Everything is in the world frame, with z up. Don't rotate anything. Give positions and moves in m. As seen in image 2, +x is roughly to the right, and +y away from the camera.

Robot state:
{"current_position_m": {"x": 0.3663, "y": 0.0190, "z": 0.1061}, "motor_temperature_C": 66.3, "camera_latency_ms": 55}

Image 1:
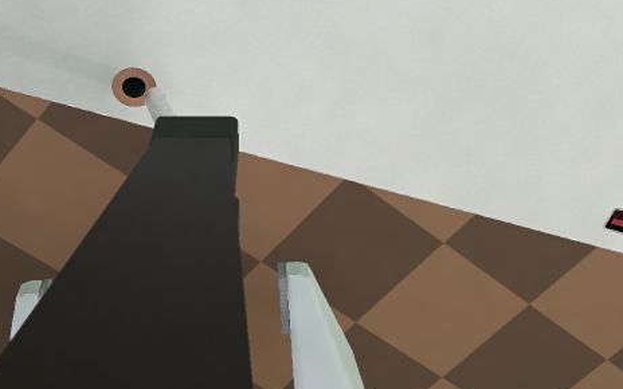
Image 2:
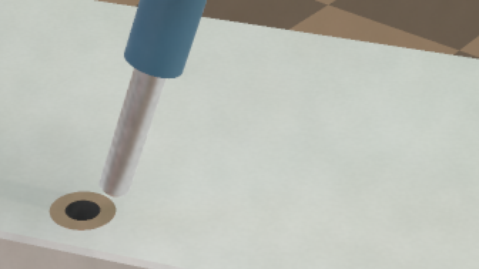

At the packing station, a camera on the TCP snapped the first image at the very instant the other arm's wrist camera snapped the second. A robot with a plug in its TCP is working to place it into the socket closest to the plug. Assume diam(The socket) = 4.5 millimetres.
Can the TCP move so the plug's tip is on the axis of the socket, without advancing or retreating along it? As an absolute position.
{"x": 0.3624, "y": 0.0195, "z": 0.1061}
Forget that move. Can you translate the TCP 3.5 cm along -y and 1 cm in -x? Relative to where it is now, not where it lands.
{"x": -0.0100, "y": -0.0350, "z": 0.0000}
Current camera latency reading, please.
55 ms
